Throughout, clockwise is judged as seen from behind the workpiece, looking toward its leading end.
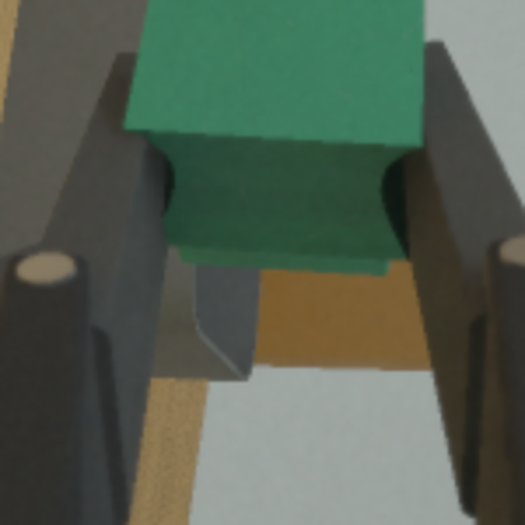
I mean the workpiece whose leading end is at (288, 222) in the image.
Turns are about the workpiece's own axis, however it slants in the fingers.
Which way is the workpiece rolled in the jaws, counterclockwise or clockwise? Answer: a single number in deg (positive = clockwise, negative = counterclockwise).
+6.9
